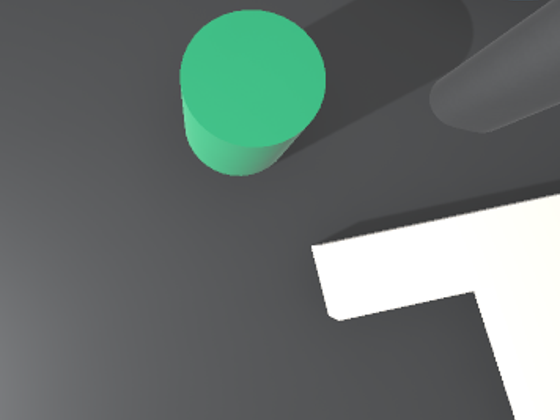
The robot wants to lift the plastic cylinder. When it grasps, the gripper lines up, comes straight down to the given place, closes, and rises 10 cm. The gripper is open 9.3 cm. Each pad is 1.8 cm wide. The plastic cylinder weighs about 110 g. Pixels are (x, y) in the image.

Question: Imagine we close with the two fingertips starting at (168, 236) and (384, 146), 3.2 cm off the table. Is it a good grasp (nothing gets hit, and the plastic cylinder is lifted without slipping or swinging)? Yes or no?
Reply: No
